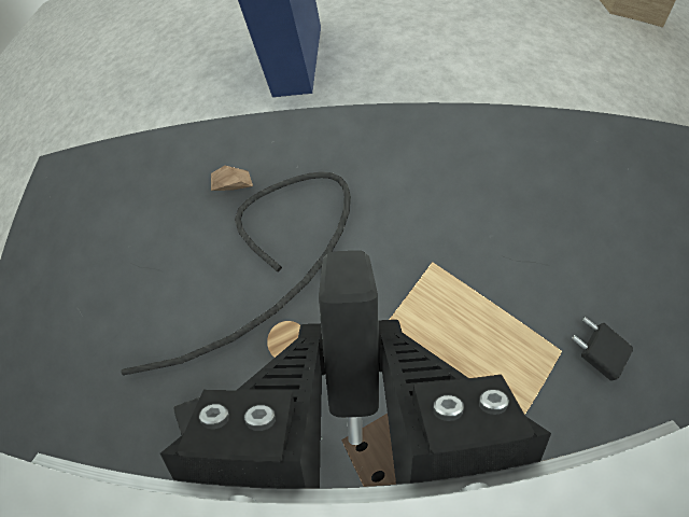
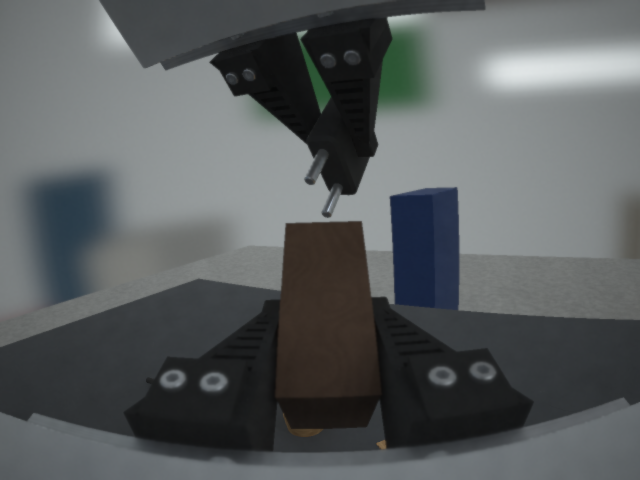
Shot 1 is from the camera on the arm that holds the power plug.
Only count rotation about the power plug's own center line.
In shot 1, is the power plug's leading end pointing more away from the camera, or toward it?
Away
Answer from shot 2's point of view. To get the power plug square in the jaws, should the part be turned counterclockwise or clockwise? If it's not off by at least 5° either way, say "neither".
neither
